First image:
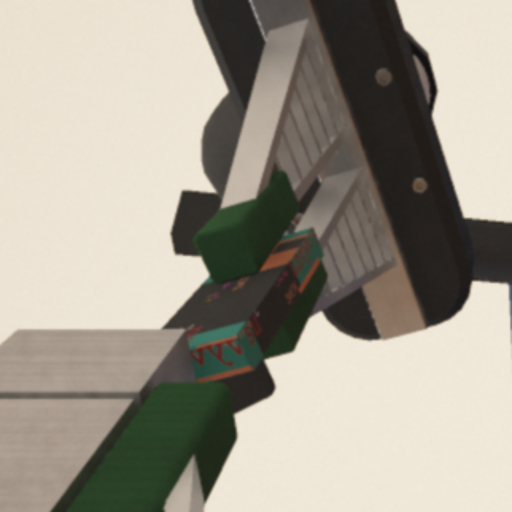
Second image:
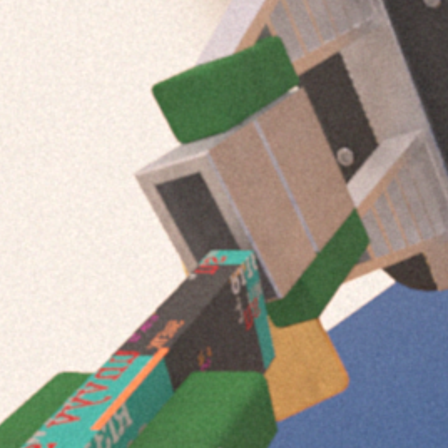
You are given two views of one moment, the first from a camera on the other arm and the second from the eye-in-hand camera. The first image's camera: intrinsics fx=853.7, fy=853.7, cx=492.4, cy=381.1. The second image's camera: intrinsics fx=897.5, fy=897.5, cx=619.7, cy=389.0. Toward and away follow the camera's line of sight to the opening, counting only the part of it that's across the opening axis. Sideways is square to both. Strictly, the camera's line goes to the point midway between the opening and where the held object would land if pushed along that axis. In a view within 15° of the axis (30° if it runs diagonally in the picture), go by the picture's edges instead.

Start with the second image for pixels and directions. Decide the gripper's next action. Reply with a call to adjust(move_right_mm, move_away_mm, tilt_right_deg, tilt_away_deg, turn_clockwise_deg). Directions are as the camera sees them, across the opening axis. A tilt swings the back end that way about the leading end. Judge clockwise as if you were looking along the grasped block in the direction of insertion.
adjust(-10.9, -3.1, -2, 1, -16)
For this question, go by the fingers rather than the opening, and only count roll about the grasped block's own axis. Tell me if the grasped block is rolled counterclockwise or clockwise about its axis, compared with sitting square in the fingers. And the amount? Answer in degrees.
0°
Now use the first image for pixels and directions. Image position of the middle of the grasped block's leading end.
[191, 367]
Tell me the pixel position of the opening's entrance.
[111, 365]
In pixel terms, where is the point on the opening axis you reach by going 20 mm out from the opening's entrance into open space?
[156, 313]
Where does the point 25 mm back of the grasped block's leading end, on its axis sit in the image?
[236, 307]
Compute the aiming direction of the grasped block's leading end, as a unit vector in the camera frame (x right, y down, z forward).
[-0.02, 0.46, -0.89]
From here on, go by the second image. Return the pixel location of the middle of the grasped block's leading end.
[245, 304]
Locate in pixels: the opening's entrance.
[209, 238]
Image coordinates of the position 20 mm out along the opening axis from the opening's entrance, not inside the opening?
[153, 288]
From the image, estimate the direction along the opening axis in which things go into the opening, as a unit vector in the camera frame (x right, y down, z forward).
[0.00, -0.49, 0.87]
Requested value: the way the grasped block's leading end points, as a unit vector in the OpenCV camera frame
[-0.03, -0.51, 0.86]
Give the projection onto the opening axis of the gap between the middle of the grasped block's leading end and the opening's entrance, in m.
0.0029
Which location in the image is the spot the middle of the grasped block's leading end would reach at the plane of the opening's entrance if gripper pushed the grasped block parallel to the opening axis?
[252, 297]
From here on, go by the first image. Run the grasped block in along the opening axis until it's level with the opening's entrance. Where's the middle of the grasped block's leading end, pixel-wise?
[185, 376]
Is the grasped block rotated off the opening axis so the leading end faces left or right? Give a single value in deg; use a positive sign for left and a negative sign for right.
+2
